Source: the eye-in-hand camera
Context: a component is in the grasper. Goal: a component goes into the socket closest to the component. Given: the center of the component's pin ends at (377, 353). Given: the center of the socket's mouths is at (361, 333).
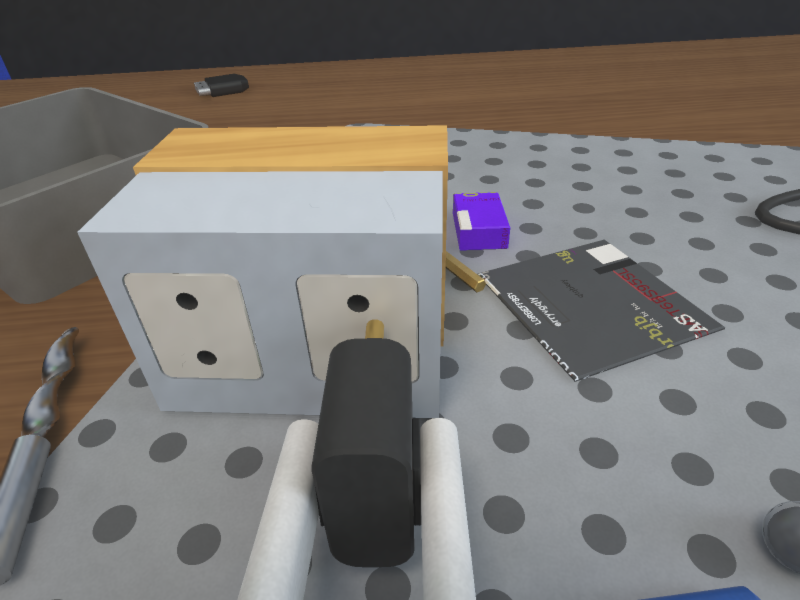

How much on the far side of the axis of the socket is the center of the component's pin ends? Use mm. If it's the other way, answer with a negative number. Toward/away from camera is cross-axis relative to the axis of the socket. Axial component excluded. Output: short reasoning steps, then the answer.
Tip at (377, 353), socket at (361, 333)
Gap along the axis ≈ 1.2 mm
Pushed straight in, it lands at (378, 350)
Its miss has a component of 13.7 px away from the camera
Scale that way ≈ 2.91 px/mm
Offset = 13.7 / 2.91 = 4.7 mm
=> 4.7
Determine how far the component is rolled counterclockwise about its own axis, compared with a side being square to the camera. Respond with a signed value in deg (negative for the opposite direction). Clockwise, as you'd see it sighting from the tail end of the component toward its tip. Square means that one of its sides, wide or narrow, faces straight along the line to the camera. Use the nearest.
6
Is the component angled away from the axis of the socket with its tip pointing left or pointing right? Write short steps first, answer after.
Tip at (377, 353)
30 mm back along its center line: (371, 453)
If it were straight, that would be at (364, 452)
The difference has a component of 7.1 px right
At about 4.79 px/mm, that's 7.1 / 4.79 = 1.5 mm
Its tail end leans asin(1.5 / 30) = 3° that way, so its tip points left
=> left
